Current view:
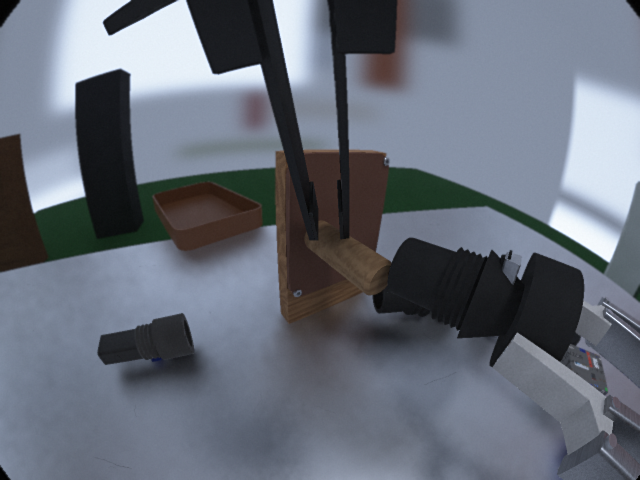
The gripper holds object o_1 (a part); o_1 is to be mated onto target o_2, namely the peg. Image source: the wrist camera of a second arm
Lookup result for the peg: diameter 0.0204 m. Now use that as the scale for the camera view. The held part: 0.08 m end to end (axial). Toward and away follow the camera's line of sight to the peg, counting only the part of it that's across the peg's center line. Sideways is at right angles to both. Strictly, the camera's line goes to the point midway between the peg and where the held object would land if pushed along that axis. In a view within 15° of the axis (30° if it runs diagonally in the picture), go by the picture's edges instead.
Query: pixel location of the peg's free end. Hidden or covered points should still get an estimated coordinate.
(381, 280)
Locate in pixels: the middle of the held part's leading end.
(403, 265)
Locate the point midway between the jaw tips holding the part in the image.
(523, 313)
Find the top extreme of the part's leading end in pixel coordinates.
(414, 238)
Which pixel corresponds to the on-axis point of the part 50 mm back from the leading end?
(499, 303)
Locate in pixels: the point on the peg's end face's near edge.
(373, 275)
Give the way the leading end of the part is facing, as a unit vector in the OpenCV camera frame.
[-0.70, -0.30, 0.65]
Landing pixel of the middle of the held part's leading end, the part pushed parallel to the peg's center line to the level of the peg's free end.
(397, 261)
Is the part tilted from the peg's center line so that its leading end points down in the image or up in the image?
down
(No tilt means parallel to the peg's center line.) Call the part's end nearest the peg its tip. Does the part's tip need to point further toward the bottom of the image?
No
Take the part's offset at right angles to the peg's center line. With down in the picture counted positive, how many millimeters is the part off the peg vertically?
-11.8 mm
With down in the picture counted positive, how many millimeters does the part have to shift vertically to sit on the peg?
11.8 mm
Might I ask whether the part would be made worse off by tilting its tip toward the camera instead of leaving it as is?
Yes
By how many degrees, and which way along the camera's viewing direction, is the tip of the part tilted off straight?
5° toward the camera
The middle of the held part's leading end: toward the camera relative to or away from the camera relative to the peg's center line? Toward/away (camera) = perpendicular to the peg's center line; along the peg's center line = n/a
away
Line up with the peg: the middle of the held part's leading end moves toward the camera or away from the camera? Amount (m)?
toward, 0.0032 m
